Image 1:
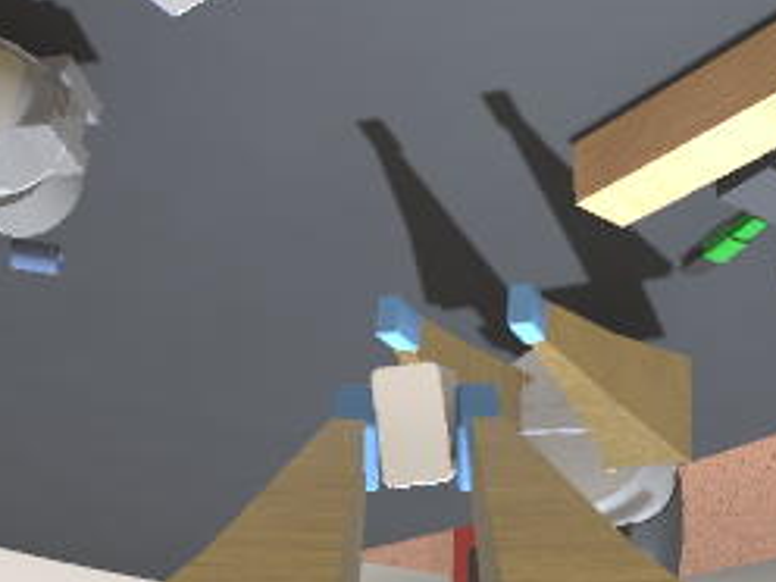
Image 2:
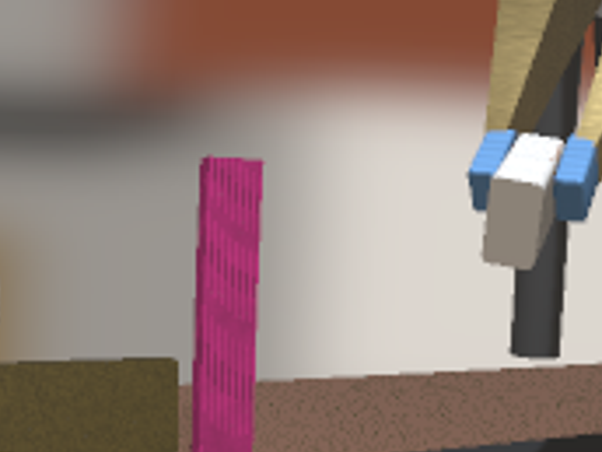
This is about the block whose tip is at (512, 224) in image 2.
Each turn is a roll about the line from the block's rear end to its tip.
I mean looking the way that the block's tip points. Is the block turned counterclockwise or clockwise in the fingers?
counterclockwise
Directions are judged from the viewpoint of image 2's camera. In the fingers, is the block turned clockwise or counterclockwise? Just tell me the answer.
clockwise
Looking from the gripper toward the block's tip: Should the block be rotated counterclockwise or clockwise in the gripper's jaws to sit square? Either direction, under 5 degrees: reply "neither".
clockwise
